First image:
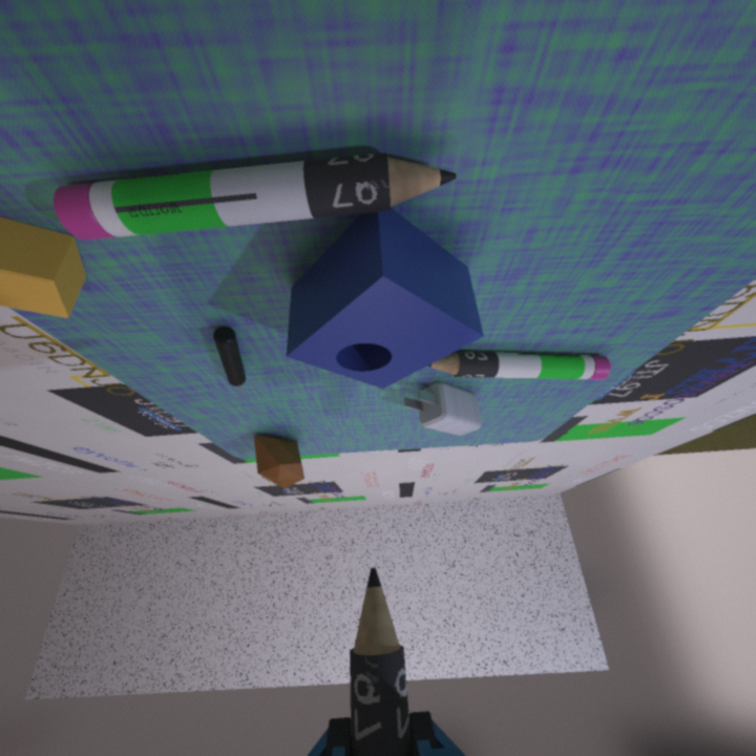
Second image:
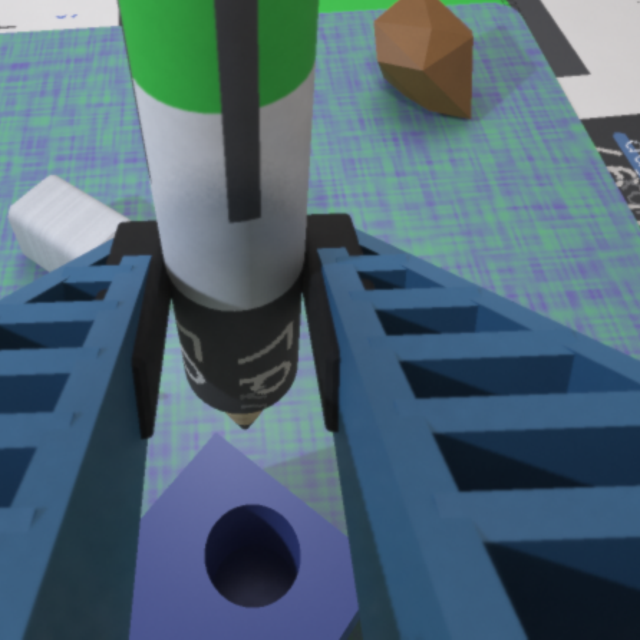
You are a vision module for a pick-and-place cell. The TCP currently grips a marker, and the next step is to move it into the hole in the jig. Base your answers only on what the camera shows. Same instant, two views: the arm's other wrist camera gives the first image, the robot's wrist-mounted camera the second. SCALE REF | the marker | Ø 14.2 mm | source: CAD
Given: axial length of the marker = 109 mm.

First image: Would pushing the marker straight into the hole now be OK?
Yes. It's lined up and straight, so guide it straight in.
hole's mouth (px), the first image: [364, 358]
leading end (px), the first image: [373, 567]
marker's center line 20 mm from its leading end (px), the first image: [377, 655]
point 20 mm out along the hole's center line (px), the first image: [366, 407]
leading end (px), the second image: [245, 424]
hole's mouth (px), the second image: [252, 553]
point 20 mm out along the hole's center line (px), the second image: [250, 523]
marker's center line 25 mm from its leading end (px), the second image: [239, 333]
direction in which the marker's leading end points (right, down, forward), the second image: [0.04, 0.66, 0.75]
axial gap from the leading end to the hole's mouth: 69.4 mm
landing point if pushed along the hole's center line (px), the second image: [252, 563]
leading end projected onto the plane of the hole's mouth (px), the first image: [364, 355]
